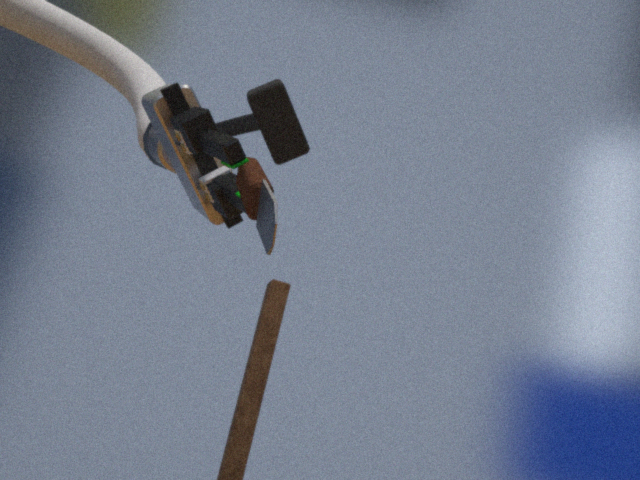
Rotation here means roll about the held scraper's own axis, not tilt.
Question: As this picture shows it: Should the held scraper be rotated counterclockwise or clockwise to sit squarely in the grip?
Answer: counterclockwise
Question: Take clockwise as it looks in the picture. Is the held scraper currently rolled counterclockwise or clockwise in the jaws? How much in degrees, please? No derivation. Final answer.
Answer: clockwise, 31.1 deg
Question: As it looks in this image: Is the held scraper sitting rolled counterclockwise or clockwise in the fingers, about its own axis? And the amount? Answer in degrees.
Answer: clockwise, 31.1 deg
